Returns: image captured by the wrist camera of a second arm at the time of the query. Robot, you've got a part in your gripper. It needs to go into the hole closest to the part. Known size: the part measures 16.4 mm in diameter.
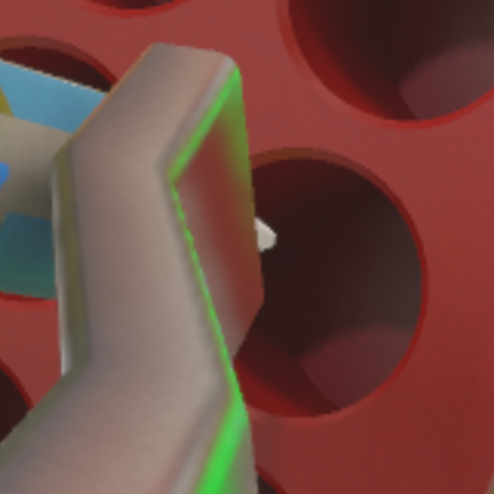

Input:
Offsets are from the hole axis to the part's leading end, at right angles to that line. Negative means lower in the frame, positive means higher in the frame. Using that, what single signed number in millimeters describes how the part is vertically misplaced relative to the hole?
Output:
+3.8 mm
